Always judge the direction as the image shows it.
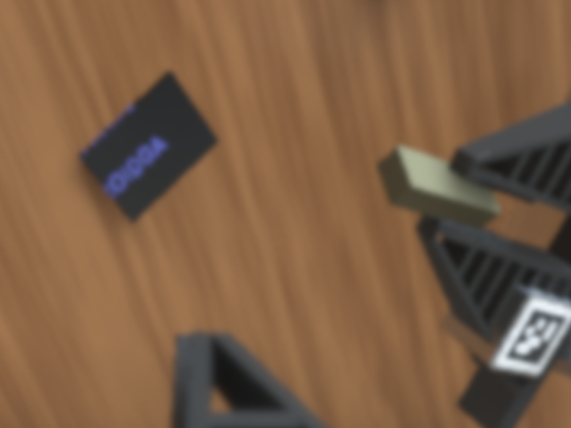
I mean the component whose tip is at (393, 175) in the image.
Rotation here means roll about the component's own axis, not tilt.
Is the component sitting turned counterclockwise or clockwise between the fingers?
Clockwise
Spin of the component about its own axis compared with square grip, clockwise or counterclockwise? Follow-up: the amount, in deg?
Clockwise, 30 degrees
